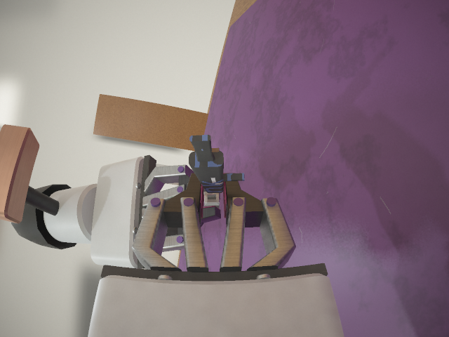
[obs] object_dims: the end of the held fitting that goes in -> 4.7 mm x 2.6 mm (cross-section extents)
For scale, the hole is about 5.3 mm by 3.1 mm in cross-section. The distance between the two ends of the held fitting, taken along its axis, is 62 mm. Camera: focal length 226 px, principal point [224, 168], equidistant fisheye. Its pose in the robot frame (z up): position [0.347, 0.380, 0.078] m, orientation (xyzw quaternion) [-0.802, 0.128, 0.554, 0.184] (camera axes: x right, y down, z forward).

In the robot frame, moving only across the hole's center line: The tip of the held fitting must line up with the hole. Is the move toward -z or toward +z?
+z
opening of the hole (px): [211, 196]
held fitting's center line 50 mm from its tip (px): [204, 153]
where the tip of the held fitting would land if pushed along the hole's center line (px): [215, 196]
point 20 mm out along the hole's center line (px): [211, 185]

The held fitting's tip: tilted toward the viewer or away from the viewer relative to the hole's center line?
away

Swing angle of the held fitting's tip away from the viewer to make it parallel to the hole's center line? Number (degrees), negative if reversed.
-2.6
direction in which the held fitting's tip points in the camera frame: [0.04, 0.37, 0.93]
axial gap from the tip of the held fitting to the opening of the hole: 0.0095 m

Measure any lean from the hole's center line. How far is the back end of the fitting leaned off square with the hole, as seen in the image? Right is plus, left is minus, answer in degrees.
-5.0°

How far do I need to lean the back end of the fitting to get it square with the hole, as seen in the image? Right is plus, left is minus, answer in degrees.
5.0°

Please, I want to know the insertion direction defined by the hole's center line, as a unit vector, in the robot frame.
[-0.95, 0.03, -0.31]
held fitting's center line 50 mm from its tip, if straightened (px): [216, 147]

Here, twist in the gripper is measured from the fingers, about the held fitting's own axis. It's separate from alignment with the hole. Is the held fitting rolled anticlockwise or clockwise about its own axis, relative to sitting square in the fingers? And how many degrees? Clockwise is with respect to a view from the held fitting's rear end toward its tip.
Unclear from this view: somewhere between 7.0 deg clockwise and 25.0 deg anticlockwise. A closer look or another angle would help.
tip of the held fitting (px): [215, 191]

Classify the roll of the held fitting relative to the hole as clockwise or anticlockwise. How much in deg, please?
Unclear from this view: somewhere between 6.0 deg clockwise and 26.0 deg anticlockwise. I'd look again from closer, or from another side.

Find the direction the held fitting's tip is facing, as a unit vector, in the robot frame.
[-0.92, 0.08, -0.39]
